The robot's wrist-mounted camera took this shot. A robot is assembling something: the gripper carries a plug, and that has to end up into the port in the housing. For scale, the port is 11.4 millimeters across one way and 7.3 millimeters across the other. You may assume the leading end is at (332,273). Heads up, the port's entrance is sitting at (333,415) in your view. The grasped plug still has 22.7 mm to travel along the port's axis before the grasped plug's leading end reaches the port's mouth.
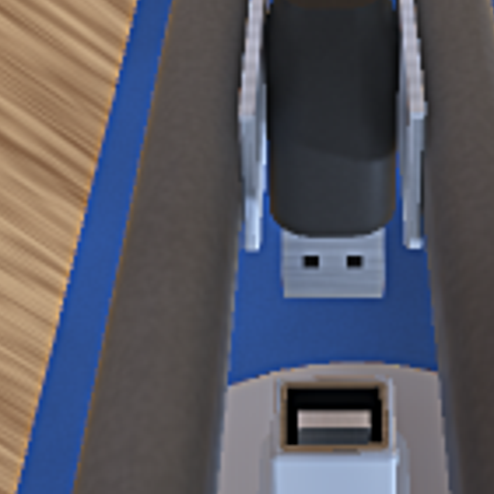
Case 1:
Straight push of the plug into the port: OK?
Yes. It's lined up and straight, so slide it straight in.
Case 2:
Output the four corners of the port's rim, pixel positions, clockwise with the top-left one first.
(286,387), (380,386), (382,444), (284,445)
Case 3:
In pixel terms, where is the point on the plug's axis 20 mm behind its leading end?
(332,133)
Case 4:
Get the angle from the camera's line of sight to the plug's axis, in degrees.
42
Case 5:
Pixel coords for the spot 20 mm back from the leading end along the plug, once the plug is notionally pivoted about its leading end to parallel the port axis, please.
(332,134)
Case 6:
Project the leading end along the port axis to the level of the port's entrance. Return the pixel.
(333,413)
